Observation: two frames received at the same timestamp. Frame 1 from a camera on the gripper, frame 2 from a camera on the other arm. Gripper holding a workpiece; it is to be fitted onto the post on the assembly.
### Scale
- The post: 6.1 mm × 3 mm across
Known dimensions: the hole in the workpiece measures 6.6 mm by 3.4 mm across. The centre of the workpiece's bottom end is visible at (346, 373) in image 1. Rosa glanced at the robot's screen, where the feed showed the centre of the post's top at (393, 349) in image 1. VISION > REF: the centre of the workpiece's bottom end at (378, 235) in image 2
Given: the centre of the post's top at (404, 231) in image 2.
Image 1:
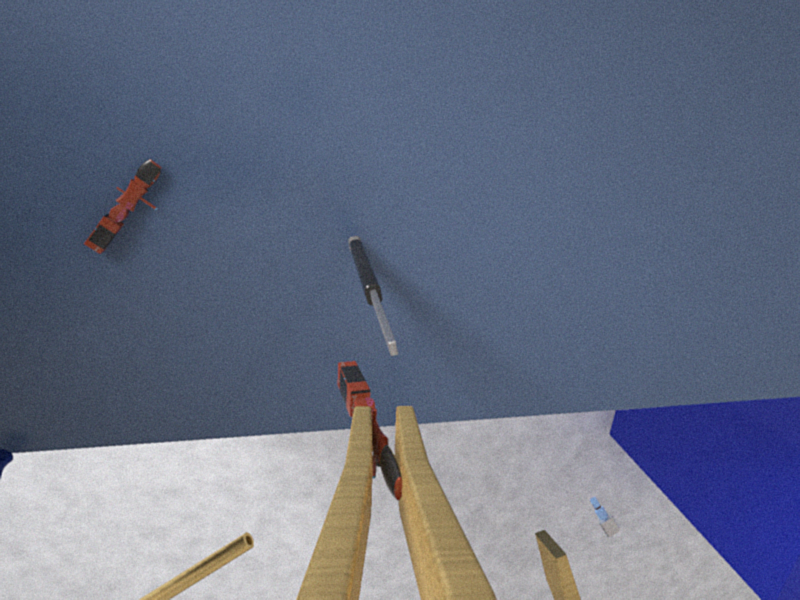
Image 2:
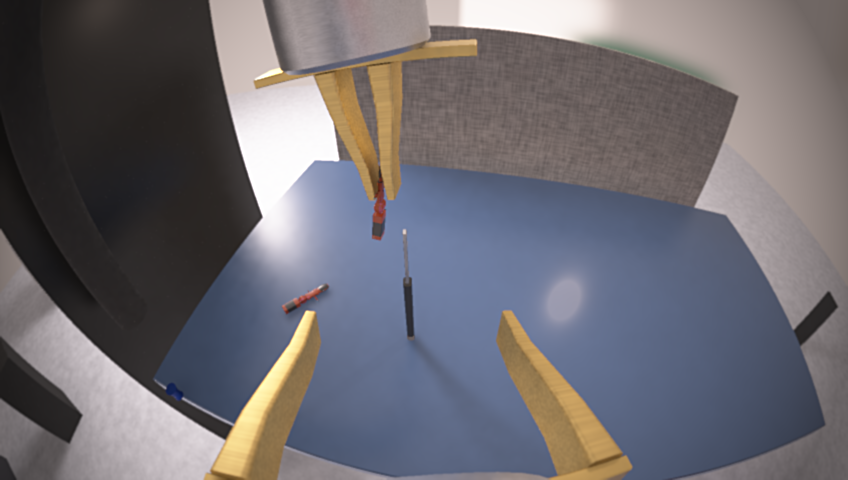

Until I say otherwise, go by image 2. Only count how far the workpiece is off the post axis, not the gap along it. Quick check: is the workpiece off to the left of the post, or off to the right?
It's off to the left.

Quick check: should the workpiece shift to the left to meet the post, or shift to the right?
It should shift to the right.

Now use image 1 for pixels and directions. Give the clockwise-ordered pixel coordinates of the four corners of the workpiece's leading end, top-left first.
(338, 362), (356, 360), (354, 383), (337, 385)

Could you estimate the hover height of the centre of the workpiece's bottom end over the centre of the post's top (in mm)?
0.9 mm

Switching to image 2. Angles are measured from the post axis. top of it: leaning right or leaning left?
right

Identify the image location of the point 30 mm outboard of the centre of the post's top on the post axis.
(402, 198)

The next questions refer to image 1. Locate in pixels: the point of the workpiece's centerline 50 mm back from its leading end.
(383, 454)

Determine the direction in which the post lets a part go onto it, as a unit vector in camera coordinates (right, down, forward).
[-0.19, -0.37, 0.91]

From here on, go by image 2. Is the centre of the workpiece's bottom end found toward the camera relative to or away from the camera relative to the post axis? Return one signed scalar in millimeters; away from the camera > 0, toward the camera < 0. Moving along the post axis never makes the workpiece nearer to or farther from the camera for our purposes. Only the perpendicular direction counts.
-3.2

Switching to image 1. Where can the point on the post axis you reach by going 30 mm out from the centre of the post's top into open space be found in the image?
(409, 391)

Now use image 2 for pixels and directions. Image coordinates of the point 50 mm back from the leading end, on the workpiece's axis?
(381, 177)

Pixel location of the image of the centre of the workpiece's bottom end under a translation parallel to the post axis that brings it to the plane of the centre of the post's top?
(378, 236)

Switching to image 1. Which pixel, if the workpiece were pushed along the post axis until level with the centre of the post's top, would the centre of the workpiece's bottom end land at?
(346, 371)

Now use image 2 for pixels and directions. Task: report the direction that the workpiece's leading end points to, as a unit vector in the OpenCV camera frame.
[-0.13, 0.75, 0.65]

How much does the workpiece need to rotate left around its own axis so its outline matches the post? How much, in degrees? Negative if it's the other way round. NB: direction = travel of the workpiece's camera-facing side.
-14

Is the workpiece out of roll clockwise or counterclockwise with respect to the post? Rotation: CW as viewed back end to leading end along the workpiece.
clockwise
